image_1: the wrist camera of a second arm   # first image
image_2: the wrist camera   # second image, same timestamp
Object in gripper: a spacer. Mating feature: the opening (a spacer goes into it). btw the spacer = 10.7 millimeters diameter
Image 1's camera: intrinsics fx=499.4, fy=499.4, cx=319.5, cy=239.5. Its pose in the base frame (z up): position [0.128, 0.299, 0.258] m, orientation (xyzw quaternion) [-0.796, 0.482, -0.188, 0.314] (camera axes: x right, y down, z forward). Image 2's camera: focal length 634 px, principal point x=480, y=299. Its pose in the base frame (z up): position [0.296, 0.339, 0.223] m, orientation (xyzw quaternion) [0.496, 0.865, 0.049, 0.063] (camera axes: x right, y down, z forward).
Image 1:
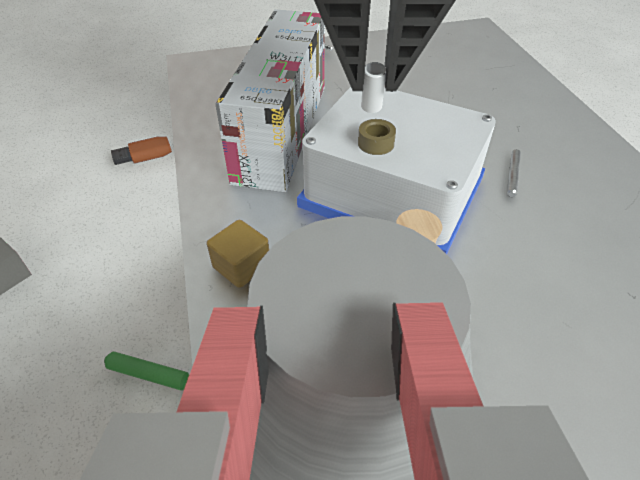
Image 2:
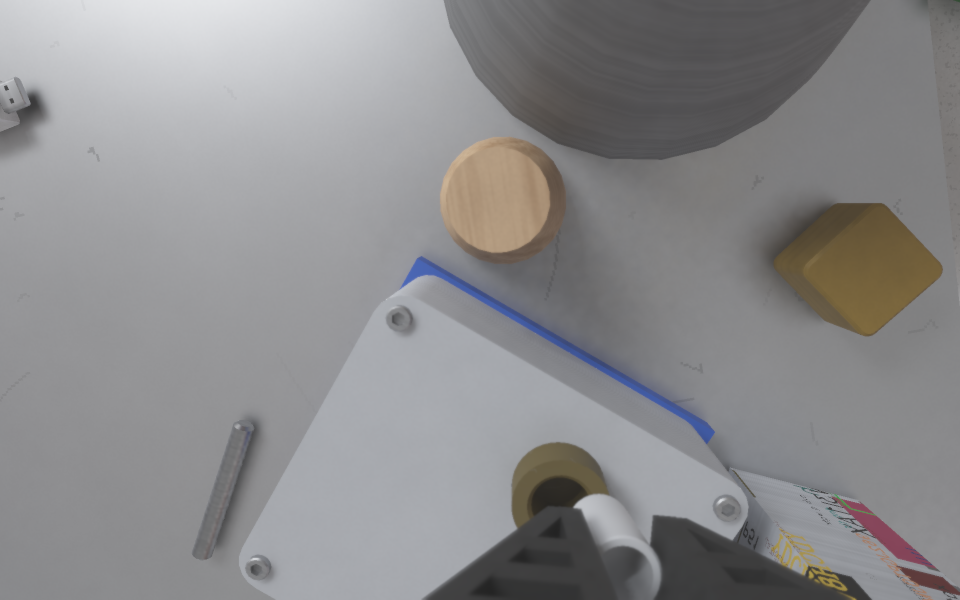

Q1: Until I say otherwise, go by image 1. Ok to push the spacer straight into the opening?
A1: No. Swing the spacer's back end 11.6° away from the viewer, pivoting on its tip. Shift the spacer 4 mm to the right and 7 mm away from the viewer. Then slide it straight in.
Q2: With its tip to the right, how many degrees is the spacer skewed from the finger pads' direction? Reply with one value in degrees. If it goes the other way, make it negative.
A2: +0.4
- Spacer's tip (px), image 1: x=371, y=105
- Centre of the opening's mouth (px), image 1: x=377, y=129
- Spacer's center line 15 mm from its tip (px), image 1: x=373, y=82
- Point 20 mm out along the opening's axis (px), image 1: x=380, y=96
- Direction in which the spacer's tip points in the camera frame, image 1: [0.01, 0.52, 0.85]
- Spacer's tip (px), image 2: x=599, y=525
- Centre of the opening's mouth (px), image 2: x=561, y=507
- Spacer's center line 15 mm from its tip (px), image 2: x=614, y=556
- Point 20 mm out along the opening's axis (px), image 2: x=568, y=561
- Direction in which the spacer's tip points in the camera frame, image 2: [0.04, 0.05, 1.00]
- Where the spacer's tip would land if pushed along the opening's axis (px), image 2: x=587, y=479
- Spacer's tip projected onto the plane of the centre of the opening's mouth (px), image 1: x=369, y=136
